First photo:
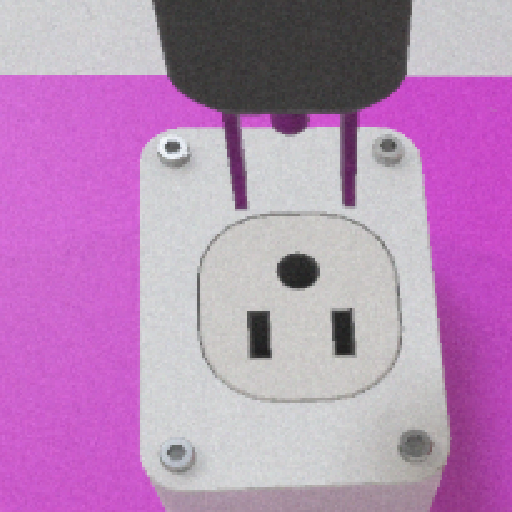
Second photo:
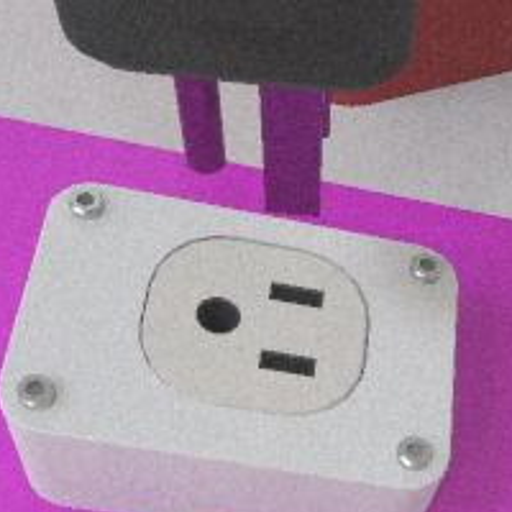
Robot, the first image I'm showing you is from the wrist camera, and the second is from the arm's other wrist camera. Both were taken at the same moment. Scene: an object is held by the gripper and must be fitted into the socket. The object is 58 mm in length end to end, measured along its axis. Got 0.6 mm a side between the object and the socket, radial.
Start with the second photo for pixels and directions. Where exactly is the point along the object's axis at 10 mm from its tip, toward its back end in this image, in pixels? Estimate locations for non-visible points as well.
[250, 89]
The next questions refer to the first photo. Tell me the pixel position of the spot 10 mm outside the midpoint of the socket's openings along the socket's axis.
[298, 262]
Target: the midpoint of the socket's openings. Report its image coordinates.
[300, 304]
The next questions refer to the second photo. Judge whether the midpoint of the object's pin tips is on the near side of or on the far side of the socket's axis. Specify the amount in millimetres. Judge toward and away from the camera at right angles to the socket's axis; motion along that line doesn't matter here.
Far side, 0.1 mm
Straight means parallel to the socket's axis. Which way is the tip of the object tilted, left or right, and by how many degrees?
Right, 6 degrees
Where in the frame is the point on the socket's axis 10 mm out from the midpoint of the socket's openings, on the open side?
[262, 273]
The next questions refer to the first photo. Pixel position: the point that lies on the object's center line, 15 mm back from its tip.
[285, 39]
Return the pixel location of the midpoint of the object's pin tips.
[292, 159]
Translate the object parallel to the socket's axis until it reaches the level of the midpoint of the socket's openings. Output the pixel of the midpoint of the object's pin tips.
[299, 293]
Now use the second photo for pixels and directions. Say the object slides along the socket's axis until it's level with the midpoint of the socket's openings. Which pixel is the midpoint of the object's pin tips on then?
[245, 320]
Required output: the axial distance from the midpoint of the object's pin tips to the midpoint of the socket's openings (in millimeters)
27.1 mm
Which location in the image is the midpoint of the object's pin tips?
[255, 168]
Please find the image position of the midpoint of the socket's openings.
[258, 322]
